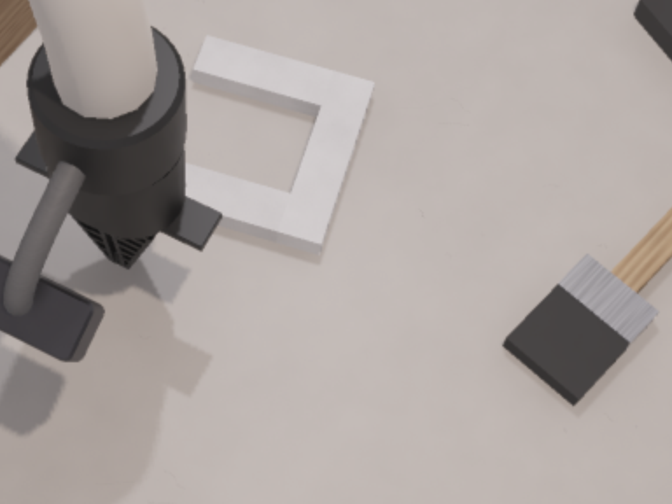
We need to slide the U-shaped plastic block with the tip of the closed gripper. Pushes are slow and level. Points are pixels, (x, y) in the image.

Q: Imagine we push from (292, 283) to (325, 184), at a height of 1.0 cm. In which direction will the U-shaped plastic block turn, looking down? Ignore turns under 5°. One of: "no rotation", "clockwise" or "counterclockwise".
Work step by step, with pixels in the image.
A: In the image, it goes mostly up.
The center of mass is at (276, 146).
The push's line passes right of the center of mass.
Pushing up, right of the center of mass, turns it counterclockwise.
Answer: counterclockwise
